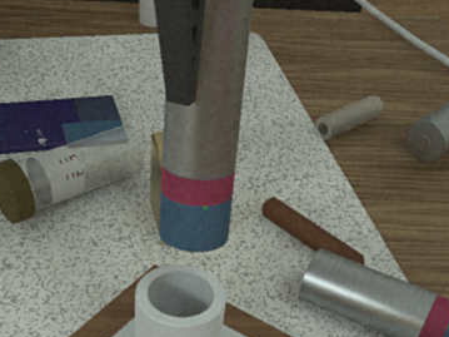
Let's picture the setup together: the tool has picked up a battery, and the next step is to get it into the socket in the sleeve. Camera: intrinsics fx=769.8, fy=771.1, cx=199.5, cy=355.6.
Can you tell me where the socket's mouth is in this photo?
[180, 293]

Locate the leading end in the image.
[193, 236]

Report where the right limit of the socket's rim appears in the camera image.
[214, 296]

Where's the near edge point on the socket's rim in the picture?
[179, 317]

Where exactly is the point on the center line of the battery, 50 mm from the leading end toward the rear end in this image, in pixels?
[206, 66]

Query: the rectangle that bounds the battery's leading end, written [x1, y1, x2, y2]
[158, 219, 228, 253]

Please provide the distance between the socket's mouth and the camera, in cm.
24.8 cm

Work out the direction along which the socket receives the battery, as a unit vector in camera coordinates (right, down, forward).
[-0.07, 0.67, 0.74]

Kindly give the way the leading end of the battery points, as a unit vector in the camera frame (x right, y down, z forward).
[-0.07, 0.80, 0.60]

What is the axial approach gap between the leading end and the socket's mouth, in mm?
22.1 mm

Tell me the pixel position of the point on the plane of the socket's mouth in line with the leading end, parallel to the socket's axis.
[189, 289]

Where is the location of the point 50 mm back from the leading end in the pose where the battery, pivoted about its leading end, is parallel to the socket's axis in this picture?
[205, 81]

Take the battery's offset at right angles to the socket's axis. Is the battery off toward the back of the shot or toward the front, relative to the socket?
Toward the back

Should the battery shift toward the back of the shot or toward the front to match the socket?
Toward the front

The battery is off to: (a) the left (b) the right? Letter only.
b

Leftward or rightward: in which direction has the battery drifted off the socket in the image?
Rightward

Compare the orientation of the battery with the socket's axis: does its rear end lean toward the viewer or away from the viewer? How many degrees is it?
away, 10.6°

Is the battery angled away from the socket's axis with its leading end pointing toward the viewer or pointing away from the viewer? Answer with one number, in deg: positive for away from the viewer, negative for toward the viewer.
-10.6
